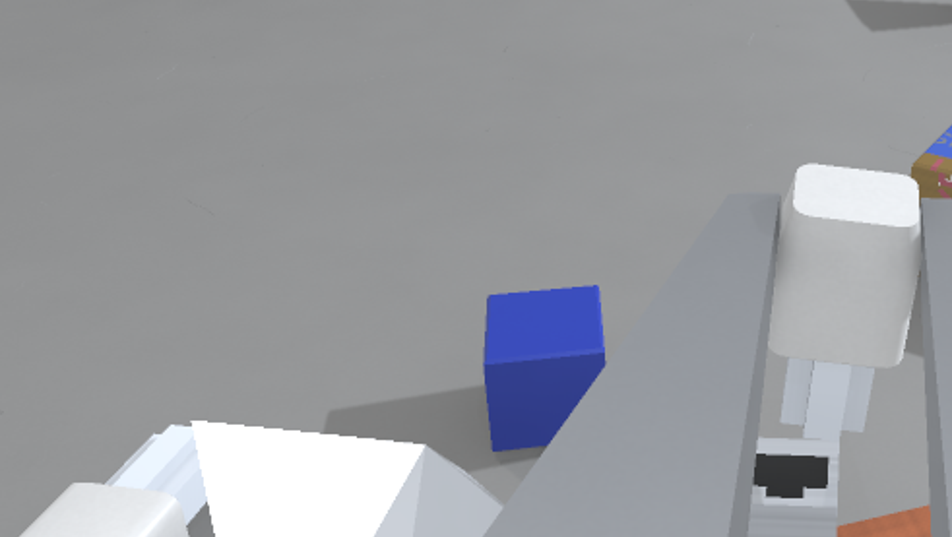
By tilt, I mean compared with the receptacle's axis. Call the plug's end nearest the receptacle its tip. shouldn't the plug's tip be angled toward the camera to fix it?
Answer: yes
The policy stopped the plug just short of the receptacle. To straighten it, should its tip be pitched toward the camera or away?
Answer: Its tip should be pitched toward the camera.
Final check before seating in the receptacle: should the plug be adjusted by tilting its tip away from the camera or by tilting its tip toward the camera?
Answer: It should be adjusted by tilting its tip 7.9° toward the camera.
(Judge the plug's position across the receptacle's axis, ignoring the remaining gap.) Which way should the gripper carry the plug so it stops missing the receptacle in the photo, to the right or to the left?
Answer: It should carry it to the left.
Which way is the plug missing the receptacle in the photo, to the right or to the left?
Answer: It's missing it to the right.
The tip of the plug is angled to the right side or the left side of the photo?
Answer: It is angled to the left side.
